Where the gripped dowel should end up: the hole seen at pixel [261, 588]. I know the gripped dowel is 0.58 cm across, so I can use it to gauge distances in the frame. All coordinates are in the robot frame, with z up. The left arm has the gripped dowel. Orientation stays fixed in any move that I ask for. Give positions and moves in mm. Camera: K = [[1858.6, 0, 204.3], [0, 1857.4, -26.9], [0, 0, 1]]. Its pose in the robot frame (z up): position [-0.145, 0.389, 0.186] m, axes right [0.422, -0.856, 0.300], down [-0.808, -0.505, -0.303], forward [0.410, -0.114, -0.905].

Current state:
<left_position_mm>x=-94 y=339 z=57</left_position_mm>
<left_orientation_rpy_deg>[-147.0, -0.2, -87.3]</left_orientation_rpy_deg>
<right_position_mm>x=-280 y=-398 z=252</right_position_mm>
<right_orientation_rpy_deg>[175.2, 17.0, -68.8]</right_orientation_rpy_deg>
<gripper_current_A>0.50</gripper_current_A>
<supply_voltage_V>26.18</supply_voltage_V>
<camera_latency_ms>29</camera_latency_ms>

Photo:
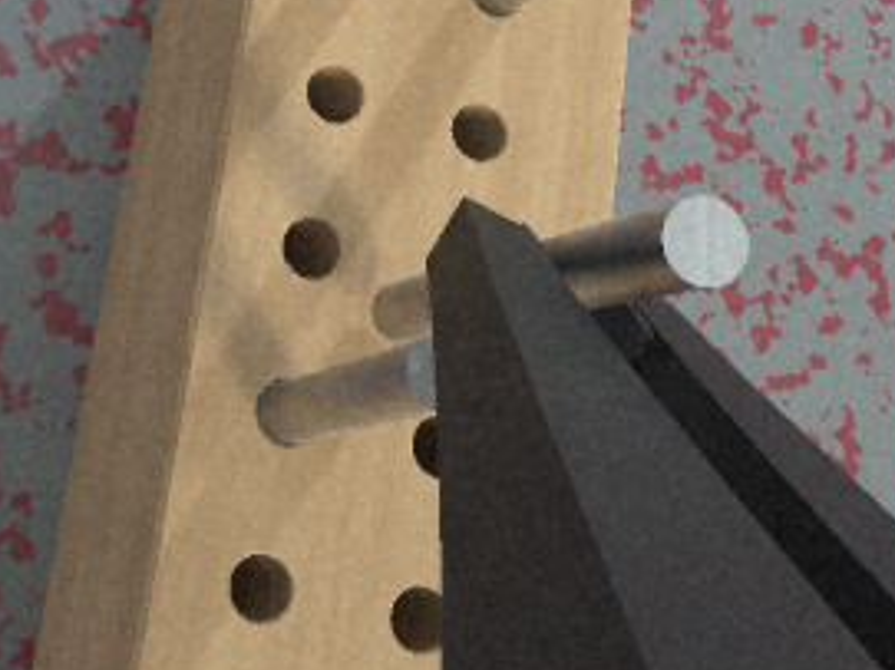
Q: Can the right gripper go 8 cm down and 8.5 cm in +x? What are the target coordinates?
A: x=-195 y=-398 z=172
